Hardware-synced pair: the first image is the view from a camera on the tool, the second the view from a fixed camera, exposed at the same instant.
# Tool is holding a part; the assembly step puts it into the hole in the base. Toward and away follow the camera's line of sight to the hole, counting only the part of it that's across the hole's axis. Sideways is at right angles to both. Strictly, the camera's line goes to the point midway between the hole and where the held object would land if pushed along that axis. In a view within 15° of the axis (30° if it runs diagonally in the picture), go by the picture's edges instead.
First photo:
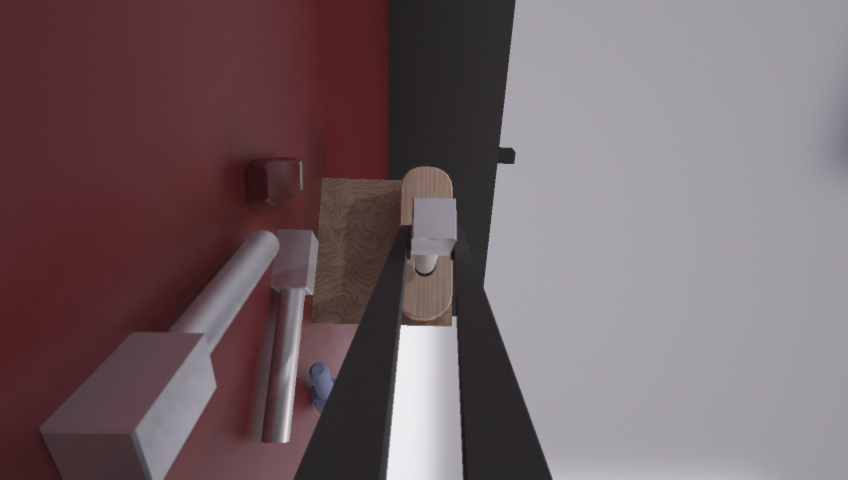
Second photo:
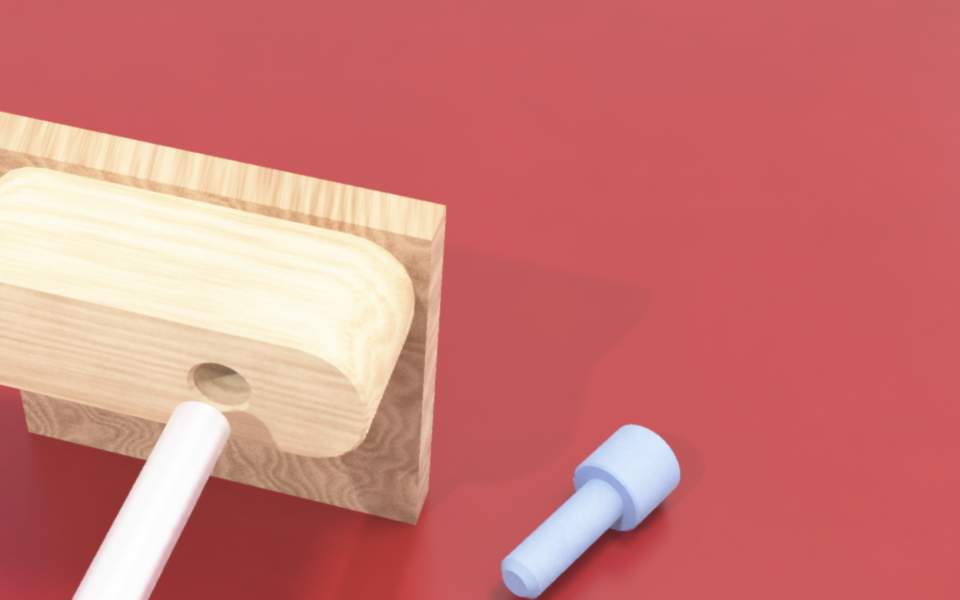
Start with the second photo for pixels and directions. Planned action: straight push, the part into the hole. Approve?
Yes. It's lined up and straight, so slide it straight in.
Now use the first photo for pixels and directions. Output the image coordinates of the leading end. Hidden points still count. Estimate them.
[424, 263]
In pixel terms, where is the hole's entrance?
[424, 266]
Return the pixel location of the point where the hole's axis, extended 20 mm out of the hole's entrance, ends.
[425, 258]
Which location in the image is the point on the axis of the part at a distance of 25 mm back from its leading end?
[426, 253]
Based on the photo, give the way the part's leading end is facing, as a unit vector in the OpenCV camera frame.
[-0.04, 0.23, 0.97]
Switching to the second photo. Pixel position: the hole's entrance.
[219, 387]
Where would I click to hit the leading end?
[202, 422]
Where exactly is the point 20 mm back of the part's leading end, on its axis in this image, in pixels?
[153, 515]
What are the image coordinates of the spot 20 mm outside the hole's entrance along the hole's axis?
[173, 476]
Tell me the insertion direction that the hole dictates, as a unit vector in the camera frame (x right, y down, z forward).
[0.24, -0.66, 0.72]
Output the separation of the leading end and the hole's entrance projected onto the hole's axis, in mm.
8
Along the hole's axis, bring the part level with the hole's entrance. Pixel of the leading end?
[219, 388]
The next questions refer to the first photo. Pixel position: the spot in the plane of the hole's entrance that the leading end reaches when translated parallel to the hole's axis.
[424, 266]
